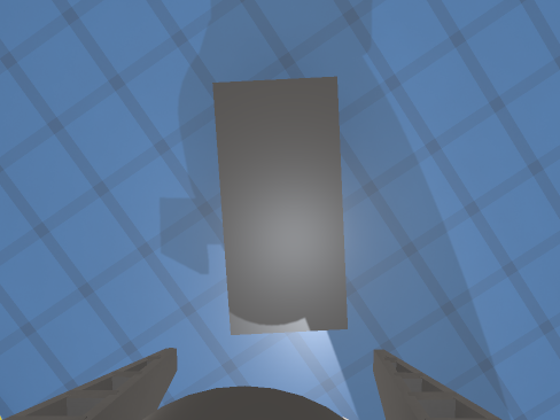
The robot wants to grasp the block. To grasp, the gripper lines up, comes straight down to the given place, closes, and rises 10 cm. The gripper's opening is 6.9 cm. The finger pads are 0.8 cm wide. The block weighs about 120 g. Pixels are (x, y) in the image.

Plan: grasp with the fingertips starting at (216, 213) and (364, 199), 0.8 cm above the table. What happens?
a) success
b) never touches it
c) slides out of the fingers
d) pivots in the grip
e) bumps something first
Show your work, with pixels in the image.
Way in: clear.
The fingers overlap it by 2.0 cm from their tips.
Width at the pads: 4.8 cm
Once gripped, the pads press on it head-on.
Weight: about 120 g
Center of mass: (284, 206), 0.1 cm horizontally from the middle of where it's gripped
The pads can hold that.
Answer: a
